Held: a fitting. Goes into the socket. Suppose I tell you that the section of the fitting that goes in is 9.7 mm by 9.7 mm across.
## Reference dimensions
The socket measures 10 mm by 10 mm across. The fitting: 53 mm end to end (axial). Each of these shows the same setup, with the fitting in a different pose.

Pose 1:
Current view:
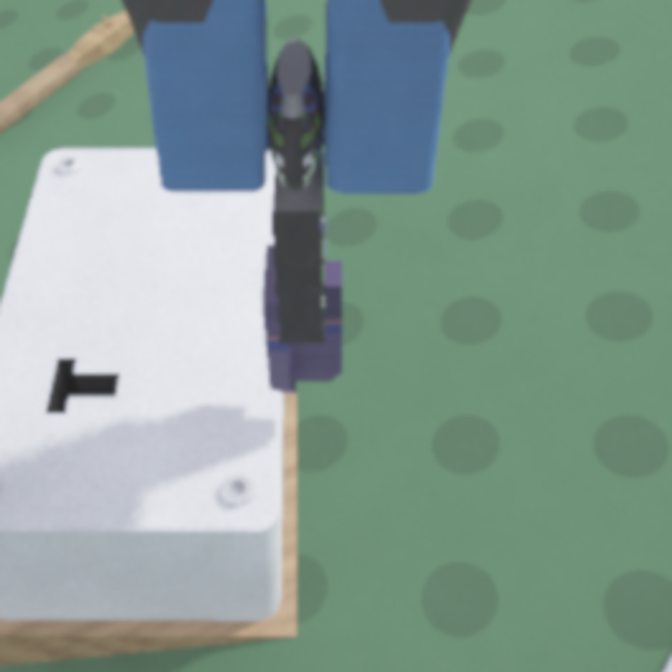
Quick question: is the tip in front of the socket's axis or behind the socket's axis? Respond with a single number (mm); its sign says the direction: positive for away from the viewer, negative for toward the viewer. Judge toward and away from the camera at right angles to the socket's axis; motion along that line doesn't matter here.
-10
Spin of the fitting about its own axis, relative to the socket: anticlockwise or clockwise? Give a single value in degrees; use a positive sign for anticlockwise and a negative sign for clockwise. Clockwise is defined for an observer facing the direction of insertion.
-1.7
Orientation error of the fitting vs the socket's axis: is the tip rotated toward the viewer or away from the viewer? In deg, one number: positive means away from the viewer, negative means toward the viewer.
+0.4
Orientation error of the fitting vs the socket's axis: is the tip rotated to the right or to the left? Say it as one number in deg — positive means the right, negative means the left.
+2.1
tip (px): (307, 373)
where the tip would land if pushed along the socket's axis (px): (306, 407)
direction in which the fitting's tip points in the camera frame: [0.04, 0.69, 0.72]

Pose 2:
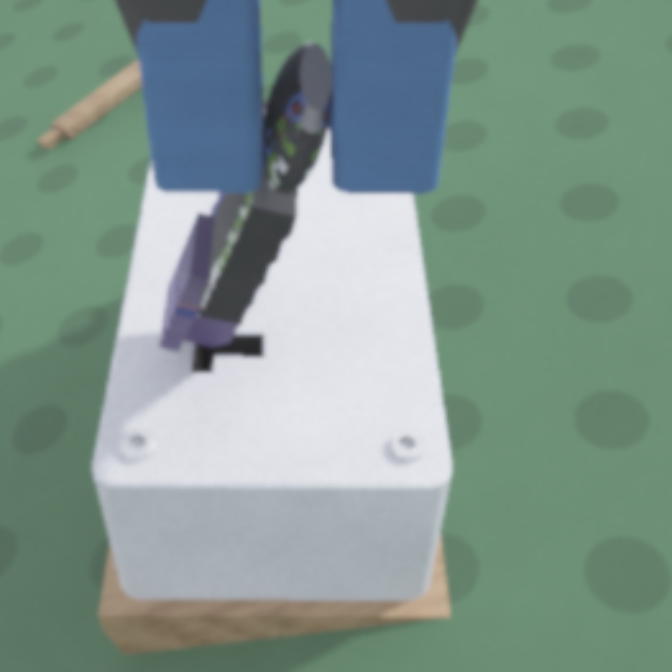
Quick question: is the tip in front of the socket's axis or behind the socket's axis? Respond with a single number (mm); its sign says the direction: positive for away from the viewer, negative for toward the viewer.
+1
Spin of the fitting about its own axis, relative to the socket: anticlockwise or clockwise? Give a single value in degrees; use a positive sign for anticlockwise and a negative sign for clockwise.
0.0
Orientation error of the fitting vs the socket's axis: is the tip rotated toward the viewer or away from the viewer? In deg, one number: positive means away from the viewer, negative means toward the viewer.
+13.8
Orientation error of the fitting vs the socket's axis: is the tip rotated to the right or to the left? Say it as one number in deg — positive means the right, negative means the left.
-16.8
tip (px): (192, 334)
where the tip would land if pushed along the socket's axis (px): (192, 342)
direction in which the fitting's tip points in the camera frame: [-0.31, 0.57, 0.76]

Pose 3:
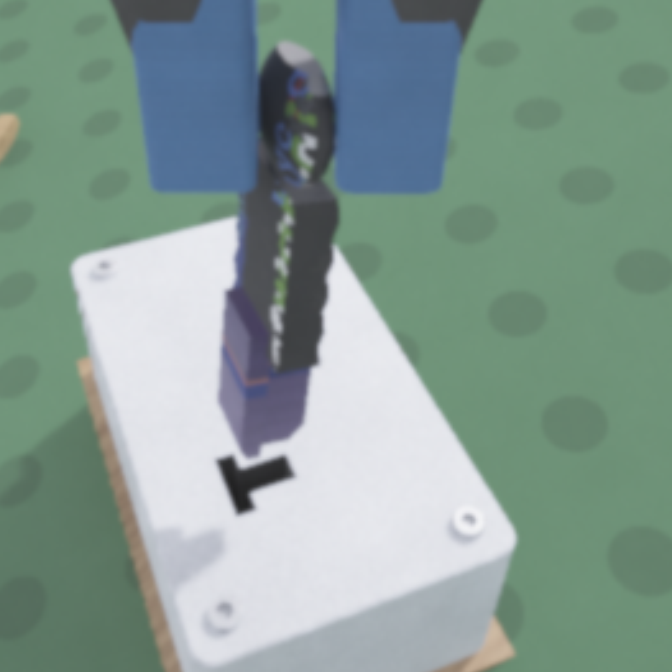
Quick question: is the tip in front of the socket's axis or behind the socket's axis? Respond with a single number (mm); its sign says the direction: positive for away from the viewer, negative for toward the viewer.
-2
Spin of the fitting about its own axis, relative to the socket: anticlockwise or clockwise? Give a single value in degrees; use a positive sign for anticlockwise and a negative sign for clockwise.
-0.8
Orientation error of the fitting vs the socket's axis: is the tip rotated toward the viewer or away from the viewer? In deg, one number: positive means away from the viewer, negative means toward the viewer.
-10.0
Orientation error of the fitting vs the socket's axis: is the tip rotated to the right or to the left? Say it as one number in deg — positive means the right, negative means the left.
-5.8
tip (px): (262, 437)
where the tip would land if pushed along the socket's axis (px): (264, 489)
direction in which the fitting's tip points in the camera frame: [-0.09, 0.85, 0.52]

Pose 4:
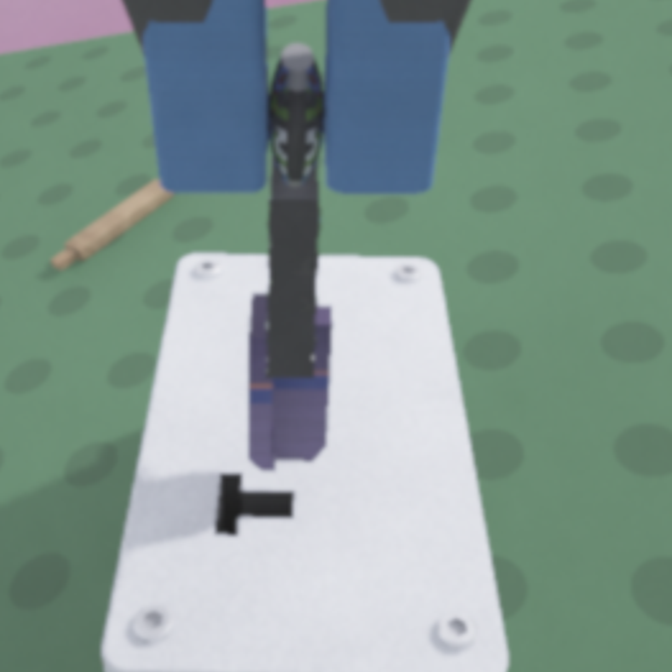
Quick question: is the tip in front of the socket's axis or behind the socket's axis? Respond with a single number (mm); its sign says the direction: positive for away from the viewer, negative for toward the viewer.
+3
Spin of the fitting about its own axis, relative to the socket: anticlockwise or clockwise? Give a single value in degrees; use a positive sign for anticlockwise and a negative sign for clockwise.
+0.9
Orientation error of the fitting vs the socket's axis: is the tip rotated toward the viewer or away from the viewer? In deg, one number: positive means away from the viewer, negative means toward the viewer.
-7.4
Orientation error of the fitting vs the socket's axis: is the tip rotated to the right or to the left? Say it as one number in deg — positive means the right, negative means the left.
-0.9
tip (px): (287, 454)
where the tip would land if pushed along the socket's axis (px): (287, 484)
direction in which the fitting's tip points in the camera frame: [-0.02, 0.89, 0.46]

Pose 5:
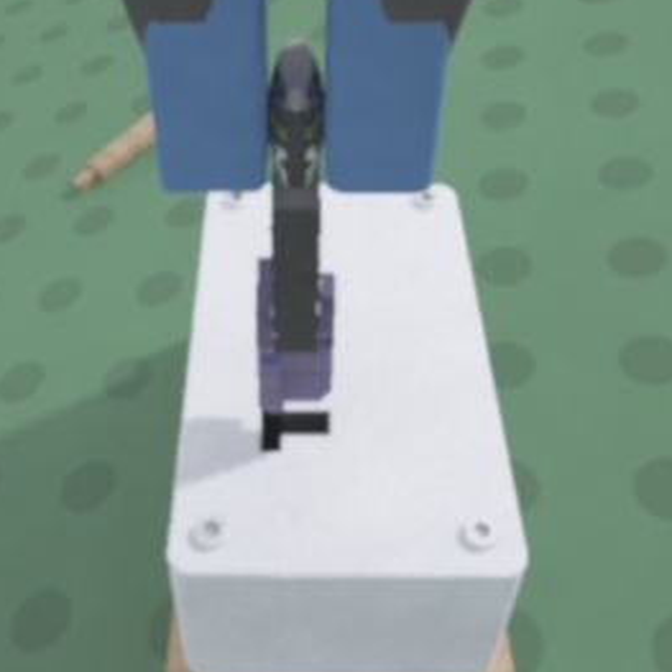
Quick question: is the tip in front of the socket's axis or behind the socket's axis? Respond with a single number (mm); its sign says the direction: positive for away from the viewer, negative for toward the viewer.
0
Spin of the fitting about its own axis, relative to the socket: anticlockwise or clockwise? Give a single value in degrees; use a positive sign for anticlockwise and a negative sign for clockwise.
0.0
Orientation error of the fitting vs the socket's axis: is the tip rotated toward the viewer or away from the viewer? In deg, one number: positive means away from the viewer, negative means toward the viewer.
0.0
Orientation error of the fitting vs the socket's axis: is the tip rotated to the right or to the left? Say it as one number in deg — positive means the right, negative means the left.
0.0
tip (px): (295, 393)
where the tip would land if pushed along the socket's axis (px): (295, 422)
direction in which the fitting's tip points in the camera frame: [0.00, 0.75, 0.66]

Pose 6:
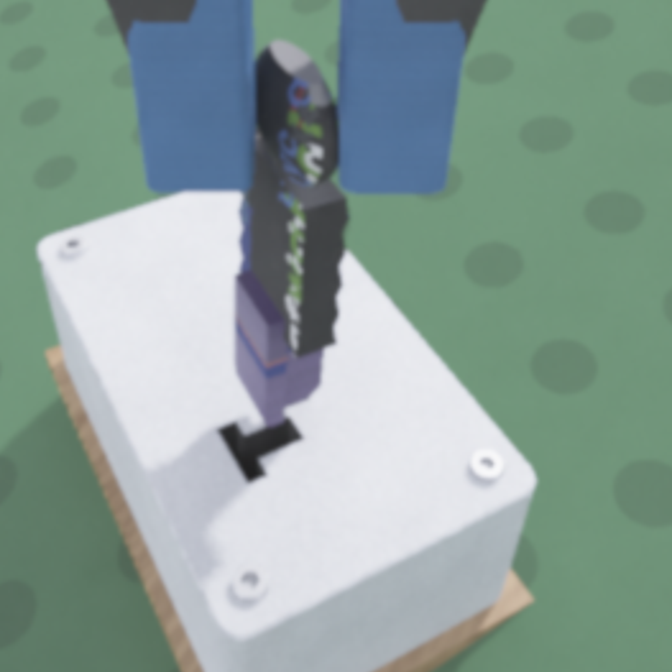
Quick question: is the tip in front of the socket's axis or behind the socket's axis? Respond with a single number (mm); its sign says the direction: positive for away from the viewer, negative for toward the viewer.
+4
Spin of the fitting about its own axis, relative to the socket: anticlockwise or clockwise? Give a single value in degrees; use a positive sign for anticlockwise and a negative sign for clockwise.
-1.5
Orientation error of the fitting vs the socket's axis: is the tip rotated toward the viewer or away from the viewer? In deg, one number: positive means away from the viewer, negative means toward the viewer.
-1.6
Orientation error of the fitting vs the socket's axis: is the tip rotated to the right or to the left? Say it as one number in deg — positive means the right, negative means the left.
-2.2
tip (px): (281, 401)
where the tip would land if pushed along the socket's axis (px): (281, 414)
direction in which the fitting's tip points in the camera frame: [-0.03, 0.77, 0.64]

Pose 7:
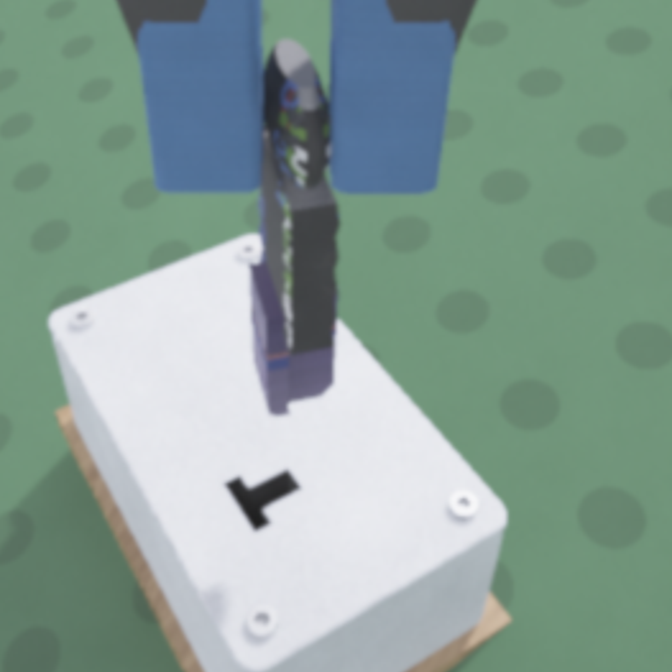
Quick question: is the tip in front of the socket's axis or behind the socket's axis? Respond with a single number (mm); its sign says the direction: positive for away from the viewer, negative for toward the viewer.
+1
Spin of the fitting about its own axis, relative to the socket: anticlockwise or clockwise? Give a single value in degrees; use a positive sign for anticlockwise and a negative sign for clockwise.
-16.9
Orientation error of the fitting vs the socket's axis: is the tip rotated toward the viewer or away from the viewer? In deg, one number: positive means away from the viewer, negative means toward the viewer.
+1.1
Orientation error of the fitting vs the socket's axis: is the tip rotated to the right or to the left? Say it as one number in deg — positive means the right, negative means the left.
-0.7
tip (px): (295, 393)
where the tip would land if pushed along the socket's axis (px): (297, 487)
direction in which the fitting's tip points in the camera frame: [0.00, 0.75, 0.66]

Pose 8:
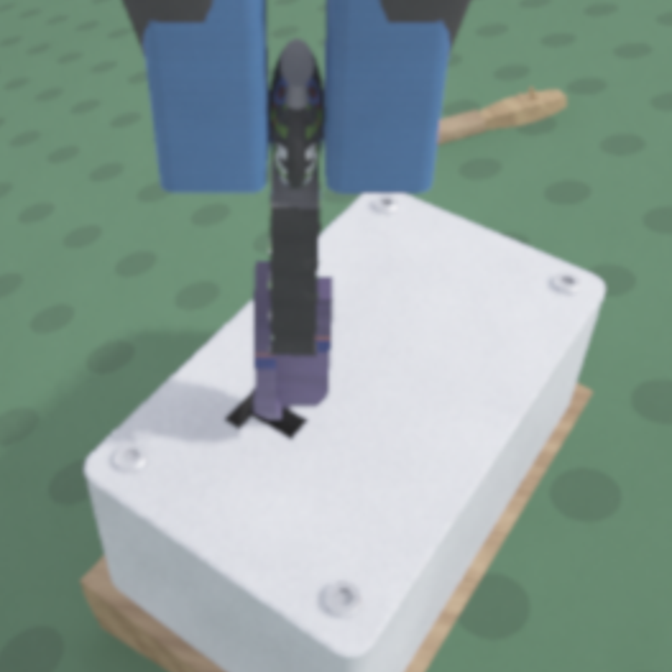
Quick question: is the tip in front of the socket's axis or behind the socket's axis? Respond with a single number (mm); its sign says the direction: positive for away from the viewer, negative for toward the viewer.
-2
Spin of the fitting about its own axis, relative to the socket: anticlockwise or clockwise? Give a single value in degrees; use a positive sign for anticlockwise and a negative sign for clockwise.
+35.4
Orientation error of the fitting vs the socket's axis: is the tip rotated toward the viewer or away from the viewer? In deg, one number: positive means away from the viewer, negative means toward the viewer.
-0.9
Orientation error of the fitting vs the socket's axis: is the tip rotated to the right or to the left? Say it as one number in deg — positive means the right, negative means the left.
-0.5
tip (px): (291, 399)
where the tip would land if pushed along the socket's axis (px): (291, 426)
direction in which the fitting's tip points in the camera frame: [-0.01, 0.76, 0.65]
